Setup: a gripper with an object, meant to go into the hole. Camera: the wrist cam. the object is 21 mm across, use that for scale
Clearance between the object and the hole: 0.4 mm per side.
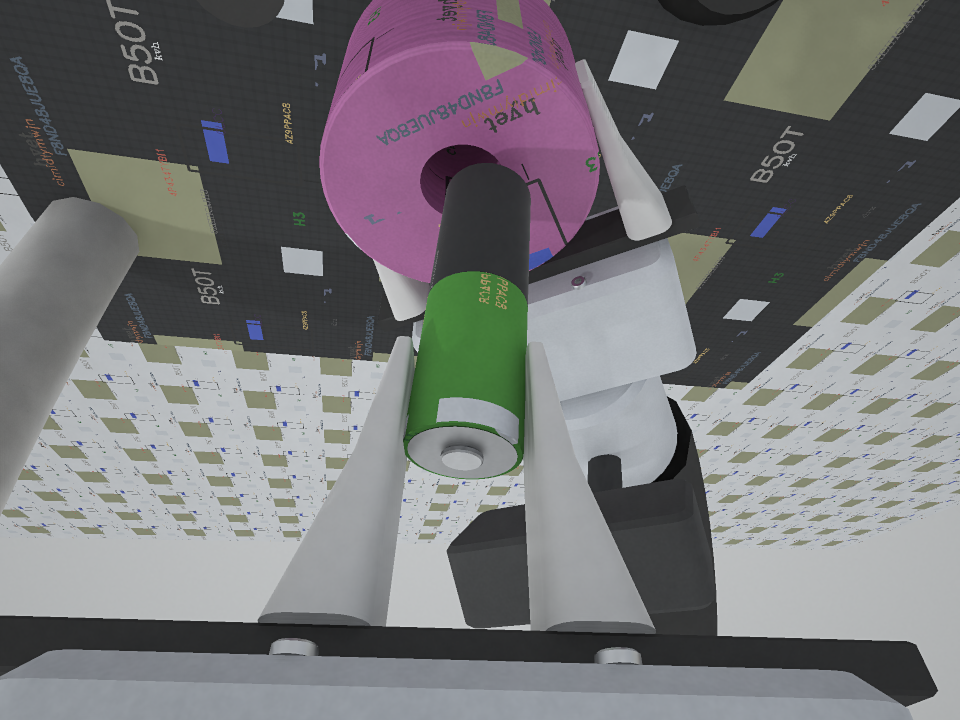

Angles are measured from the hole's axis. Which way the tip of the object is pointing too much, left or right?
It points too much to the right.
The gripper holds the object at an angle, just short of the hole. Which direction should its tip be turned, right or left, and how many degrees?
Left, 5 degrees
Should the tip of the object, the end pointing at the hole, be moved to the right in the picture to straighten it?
No
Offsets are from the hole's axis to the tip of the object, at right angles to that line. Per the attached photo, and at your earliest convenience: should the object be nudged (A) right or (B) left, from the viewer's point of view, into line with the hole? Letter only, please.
B
